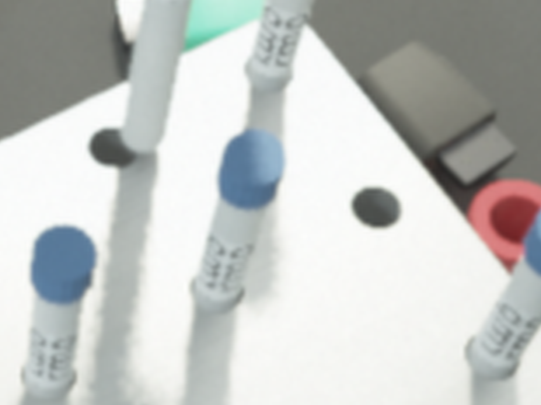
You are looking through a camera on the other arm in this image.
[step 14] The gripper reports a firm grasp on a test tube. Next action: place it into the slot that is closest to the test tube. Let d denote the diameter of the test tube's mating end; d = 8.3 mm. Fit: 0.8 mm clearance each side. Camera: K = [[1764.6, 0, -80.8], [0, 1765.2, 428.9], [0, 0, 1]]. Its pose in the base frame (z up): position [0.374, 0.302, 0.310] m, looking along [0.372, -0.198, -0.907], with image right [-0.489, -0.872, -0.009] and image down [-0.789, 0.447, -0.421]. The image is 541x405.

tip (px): [143, 136]
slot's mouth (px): [112, 147]
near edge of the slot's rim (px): [108, 169]
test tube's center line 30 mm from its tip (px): [164, 16]
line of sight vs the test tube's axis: 42°
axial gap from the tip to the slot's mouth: 2 mm
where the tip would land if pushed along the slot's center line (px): [141, 143]
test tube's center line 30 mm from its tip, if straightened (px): [162, 33]

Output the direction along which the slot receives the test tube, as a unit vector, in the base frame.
[0.00, 0.00, -1.00]

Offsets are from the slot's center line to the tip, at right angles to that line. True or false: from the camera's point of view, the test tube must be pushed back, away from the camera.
False

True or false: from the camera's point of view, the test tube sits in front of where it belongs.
False

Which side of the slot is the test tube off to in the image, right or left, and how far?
Right, 5 mm

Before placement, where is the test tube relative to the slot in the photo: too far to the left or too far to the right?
It's too far to the right.

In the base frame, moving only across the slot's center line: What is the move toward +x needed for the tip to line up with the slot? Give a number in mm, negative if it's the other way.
2

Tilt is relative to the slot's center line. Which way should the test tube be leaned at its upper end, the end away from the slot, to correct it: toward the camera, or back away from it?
Toward the camera

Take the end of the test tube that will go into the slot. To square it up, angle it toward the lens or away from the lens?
Away from the lens

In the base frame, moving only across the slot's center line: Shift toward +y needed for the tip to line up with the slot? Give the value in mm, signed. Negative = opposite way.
5

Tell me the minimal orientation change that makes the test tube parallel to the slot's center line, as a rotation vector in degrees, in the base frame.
[-5, -6, 0]
